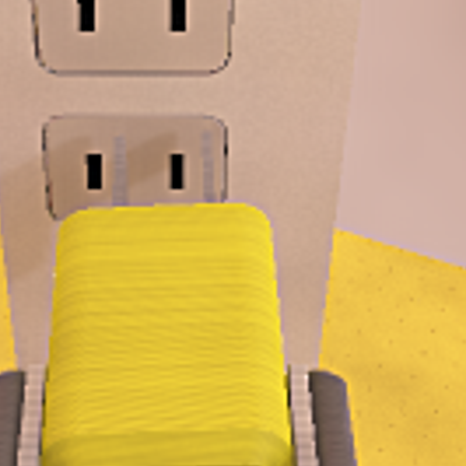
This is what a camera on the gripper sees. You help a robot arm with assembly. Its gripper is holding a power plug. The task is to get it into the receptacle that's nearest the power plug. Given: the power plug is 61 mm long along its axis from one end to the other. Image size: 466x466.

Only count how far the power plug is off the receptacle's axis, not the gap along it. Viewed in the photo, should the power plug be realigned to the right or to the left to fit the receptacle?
Left
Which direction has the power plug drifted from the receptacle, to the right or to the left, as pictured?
It has drifted to the right.
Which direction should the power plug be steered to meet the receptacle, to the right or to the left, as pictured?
It should be steered to the left.
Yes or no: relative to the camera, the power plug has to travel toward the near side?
No
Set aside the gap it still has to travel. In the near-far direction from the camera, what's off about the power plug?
It's too near the camera.
